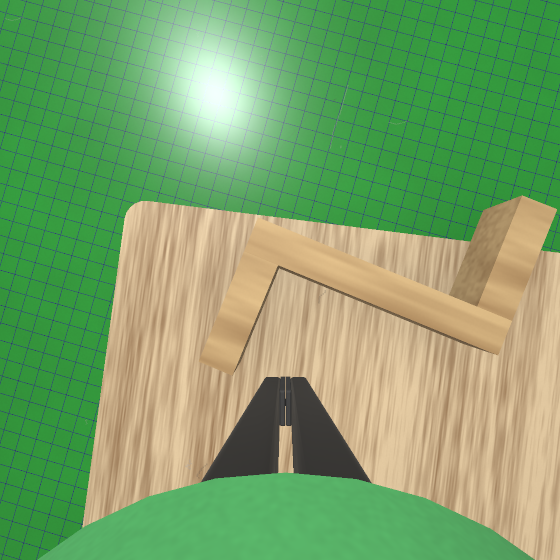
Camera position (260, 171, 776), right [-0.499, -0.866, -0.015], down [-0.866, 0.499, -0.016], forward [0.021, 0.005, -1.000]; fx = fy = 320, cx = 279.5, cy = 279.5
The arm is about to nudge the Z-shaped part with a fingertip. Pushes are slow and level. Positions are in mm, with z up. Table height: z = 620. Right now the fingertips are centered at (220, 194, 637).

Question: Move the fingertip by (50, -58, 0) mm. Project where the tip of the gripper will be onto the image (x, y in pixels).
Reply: (343, 223)

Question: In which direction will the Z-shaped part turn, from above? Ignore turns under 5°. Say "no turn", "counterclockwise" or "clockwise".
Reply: clockwise

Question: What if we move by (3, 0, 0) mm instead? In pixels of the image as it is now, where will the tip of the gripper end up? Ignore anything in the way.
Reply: (282, 386)

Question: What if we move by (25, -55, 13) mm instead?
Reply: (373, 277)
